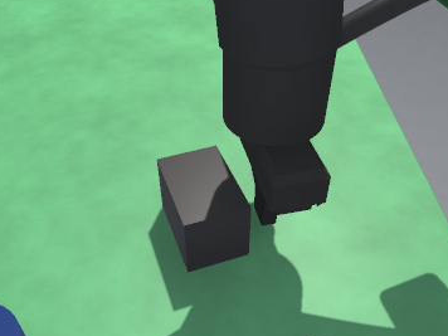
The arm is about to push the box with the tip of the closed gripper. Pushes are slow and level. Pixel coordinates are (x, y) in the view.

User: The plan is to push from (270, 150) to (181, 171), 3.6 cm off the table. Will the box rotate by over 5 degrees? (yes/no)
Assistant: yes

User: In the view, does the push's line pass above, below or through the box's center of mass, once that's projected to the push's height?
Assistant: Above it

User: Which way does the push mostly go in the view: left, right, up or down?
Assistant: left
